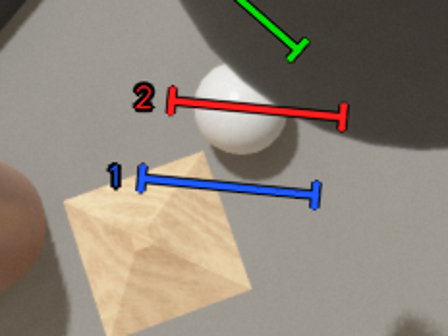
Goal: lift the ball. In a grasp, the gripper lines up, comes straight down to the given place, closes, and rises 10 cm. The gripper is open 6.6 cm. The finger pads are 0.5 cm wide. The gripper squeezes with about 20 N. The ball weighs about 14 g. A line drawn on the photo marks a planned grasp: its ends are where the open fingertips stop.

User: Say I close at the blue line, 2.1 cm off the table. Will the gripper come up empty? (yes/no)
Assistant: yes
